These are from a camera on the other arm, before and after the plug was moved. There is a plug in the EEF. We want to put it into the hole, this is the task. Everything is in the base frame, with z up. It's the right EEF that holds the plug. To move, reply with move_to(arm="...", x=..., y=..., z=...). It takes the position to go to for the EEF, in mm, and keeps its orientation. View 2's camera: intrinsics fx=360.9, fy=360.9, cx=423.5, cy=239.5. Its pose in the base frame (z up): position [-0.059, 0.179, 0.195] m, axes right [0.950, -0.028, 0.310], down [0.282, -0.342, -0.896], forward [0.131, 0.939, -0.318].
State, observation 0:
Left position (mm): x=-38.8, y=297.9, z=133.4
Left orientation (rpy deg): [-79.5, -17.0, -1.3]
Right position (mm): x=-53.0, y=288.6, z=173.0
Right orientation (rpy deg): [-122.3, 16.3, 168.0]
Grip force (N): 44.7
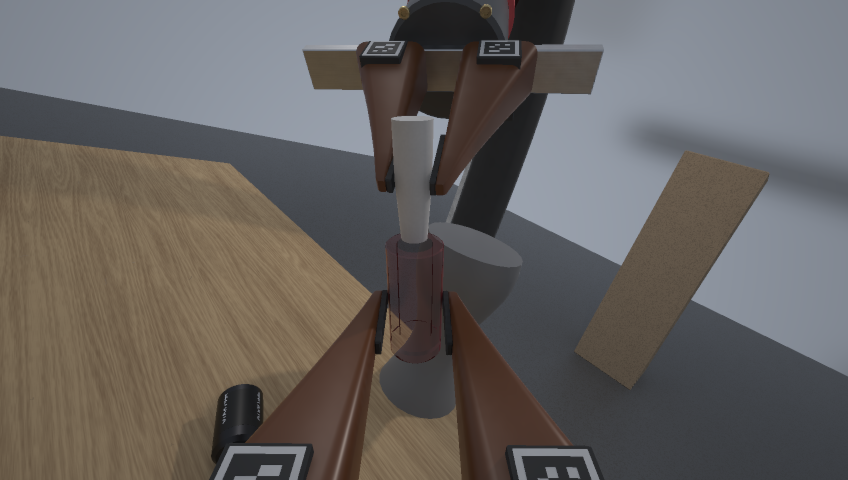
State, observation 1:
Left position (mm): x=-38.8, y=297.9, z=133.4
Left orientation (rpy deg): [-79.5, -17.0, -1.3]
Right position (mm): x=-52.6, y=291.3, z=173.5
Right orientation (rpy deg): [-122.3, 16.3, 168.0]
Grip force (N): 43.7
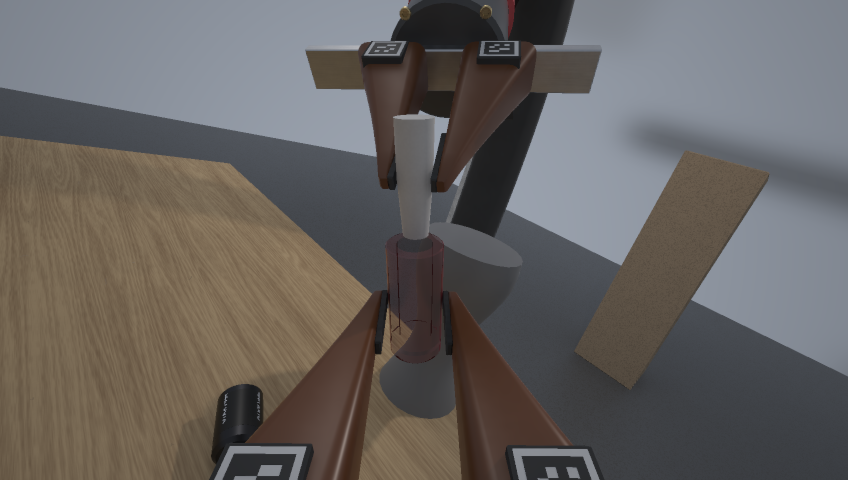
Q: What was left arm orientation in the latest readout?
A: [-79.5, -17.0, -1.3]
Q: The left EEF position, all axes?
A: x=-38.8, y=297.9, z=133.4
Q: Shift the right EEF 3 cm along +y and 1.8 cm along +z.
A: move_to(arm="right", x=-52.6, y=321.3, z=191.5)
